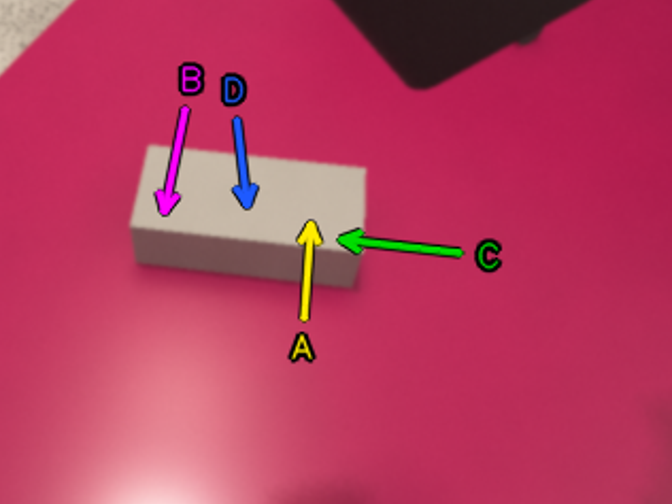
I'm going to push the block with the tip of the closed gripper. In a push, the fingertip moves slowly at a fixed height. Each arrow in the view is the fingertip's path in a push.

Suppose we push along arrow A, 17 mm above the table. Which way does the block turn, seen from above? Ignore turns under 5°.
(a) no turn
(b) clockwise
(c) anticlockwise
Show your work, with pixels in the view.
The push goes from (304, 318) to (310, 224).
In the view, it goes mostly up.
The center of mass is at (249, 215).
The push's line passes right of the center of mass.
Pushing up, right of the center of mass, turns it counterclockwise.
Answer: c
